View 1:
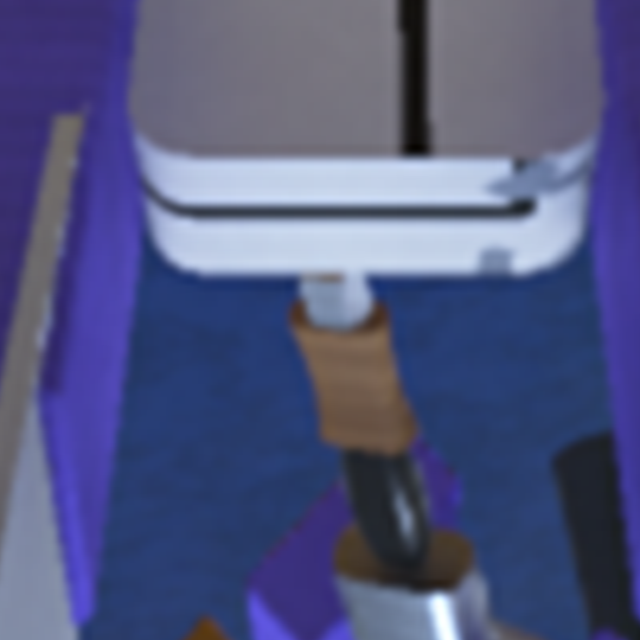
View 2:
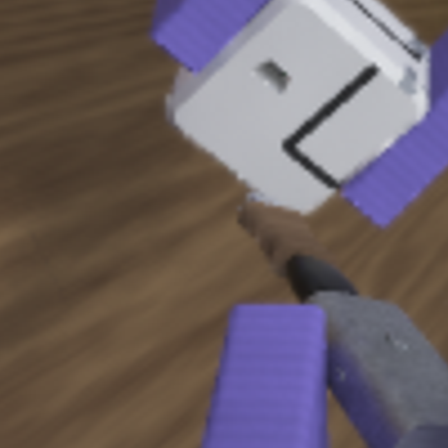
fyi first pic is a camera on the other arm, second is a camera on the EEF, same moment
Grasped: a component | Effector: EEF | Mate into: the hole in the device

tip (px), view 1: [325, 267]
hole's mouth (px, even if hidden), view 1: [274, 95]
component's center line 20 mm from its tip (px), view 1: [375, 454]
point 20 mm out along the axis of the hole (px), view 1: [284, 231]
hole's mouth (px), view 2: [273, 75]
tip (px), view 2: [259, 204]
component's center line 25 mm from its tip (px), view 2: [328, 295]
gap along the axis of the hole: 28.5 mm
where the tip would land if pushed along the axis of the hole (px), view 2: [283, 93]
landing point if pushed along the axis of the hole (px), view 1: [317, 81]
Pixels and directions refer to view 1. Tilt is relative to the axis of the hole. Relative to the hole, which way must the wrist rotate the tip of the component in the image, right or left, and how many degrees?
Right, 10 degrees
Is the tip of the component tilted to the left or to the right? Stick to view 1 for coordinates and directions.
The tip is tilted to the left.
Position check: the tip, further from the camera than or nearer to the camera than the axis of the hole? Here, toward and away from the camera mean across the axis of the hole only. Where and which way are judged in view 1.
further
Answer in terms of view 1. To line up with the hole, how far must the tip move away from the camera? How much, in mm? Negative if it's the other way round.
-0.9
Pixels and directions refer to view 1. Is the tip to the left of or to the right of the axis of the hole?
right
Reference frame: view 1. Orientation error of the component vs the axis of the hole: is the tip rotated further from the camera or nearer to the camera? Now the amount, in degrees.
further, 24 degrees
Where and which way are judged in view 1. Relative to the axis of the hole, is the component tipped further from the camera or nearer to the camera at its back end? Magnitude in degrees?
nearer, 24 degrees
